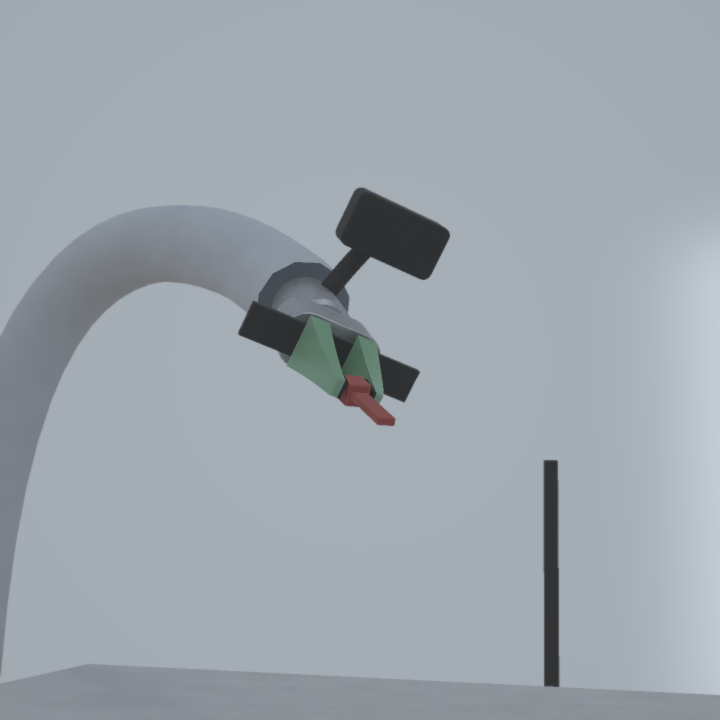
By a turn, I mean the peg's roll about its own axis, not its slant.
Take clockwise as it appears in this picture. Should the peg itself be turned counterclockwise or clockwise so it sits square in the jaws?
clockwise
